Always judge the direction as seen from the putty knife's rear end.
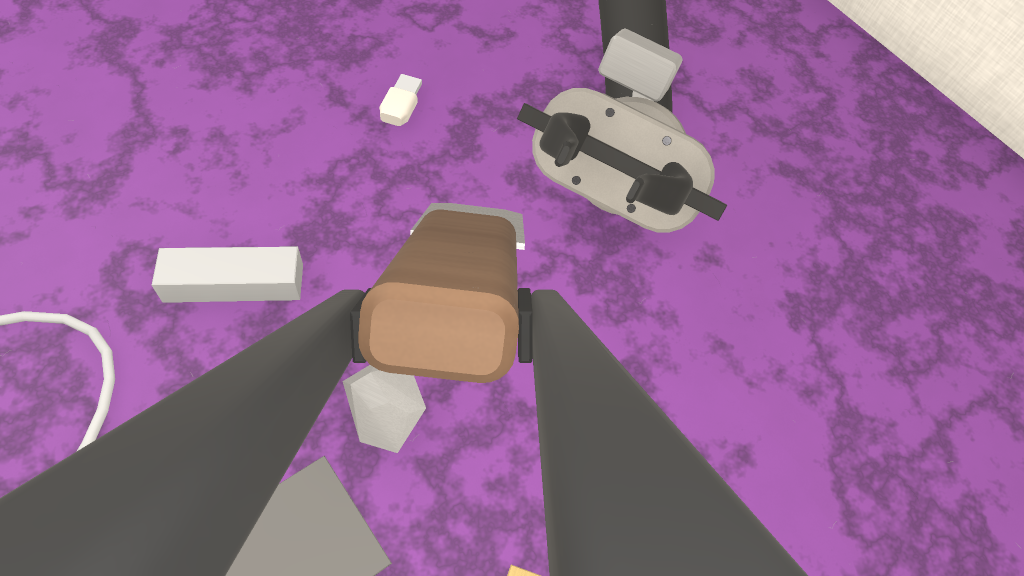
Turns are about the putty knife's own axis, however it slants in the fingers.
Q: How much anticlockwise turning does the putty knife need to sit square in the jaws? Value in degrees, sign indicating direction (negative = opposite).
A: 7
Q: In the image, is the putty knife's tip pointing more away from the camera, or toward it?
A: away
